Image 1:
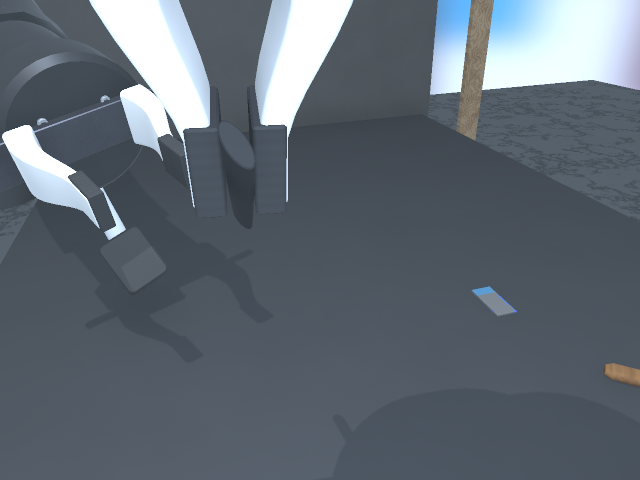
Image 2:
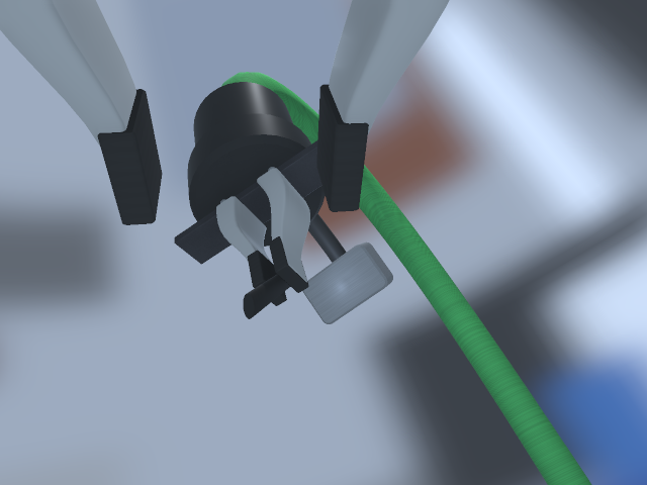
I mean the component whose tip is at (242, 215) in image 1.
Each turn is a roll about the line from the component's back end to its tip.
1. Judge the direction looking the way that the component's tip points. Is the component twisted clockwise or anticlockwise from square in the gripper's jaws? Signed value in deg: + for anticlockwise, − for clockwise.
29.4

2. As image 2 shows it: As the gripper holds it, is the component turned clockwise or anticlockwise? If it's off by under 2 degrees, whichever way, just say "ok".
Clockwise

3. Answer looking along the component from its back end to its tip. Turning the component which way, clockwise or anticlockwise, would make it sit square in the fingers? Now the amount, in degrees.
Clockwise, 29.4 degrees
